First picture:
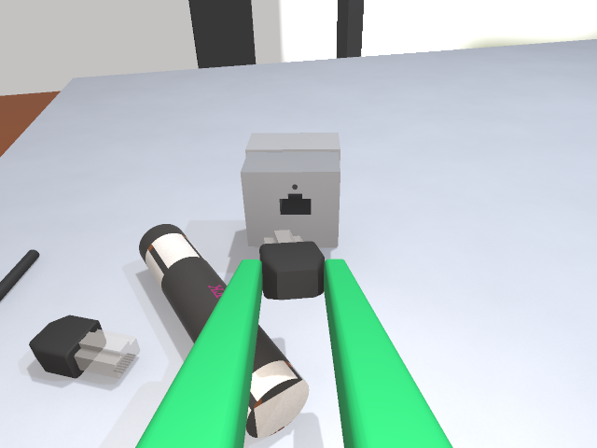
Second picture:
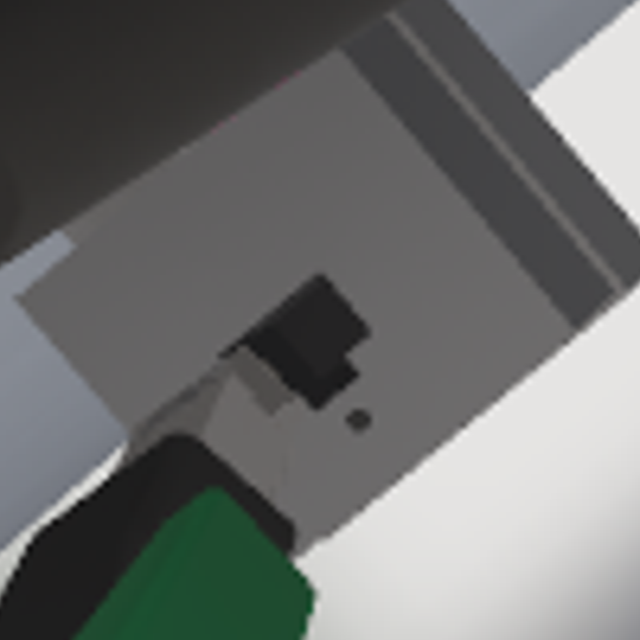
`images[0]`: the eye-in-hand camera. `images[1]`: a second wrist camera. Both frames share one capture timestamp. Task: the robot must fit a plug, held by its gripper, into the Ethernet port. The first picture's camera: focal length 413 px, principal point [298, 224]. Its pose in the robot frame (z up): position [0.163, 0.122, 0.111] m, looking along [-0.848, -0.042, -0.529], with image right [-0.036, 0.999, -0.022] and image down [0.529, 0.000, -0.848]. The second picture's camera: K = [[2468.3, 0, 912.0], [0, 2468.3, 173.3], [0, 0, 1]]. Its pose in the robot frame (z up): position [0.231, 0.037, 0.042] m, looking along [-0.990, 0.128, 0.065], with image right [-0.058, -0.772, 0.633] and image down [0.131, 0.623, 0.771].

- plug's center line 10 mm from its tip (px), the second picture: [186, 491]
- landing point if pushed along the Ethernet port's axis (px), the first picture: [287, 202]
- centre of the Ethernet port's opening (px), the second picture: [295, 344]

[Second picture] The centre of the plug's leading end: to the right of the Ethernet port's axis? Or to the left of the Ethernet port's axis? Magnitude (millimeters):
right, 3 mm

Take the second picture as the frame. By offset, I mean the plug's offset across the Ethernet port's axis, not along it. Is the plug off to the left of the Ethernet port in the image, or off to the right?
It's off to the right.

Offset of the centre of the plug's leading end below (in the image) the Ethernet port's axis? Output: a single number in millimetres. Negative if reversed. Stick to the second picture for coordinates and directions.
-1

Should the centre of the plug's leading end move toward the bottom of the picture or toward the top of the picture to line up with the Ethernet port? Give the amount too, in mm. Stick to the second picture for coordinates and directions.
down, 1 mm
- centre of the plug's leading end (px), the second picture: [222, 412]
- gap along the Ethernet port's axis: 29 mm
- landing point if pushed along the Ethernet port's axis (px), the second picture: [334, 337]
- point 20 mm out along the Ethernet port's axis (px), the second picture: [217, 394]

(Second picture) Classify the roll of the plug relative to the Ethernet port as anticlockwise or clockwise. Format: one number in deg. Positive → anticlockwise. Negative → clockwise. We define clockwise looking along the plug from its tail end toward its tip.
-2
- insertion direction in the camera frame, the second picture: [0.06, -0.13, 0.99]
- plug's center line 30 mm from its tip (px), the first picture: [296, 280]
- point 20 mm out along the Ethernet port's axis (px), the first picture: [292, 235]

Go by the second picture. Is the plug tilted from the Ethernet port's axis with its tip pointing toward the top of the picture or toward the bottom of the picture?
up

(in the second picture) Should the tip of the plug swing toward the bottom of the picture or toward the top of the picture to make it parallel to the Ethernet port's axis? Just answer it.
down
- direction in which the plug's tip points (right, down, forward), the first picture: [-0.16, -0.24, 0.96]
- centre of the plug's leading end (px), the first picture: [281, 246]
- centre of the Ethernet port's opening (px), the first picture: [295, 206]

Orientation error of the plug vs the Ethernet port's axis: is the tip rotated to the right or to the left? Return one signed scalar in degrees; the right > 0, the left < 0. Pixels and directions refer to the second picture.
-2
